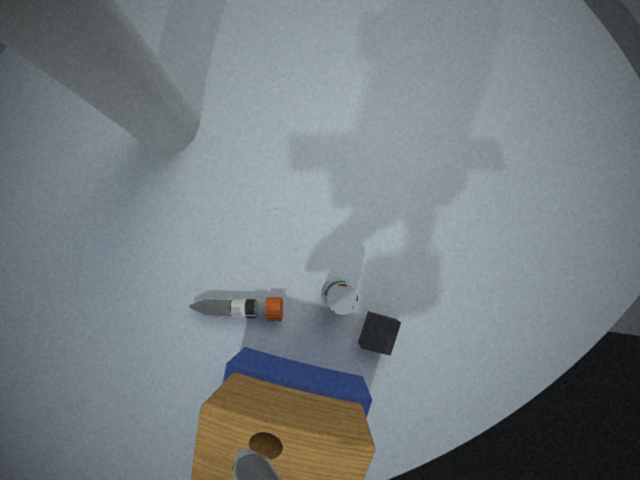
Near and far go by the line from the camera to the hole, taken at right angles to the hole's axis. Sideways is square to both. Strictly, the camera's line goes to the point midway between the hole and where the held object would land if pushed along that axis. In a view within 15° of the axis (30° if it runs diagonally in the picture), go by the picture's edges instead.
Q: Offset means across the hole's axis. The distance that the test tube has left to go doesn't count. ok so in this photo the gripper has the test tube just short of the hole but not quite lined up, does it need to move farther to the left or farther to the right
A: farther to the right

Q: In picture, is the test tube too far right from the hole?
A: No

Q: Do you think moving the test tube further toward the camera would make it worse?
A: Yes

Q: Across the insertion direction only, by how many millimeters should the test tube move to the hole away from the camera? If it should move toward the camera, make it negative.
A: +18 mm

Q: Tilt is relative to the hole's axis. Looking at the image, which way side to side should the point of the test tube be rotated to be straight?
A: Right

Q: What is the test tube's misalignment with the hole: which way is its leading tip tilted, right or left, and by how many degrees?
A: Left, 26 degrees

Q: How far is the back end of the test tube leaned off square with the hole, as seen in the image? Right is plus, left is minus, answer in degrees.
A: 26°
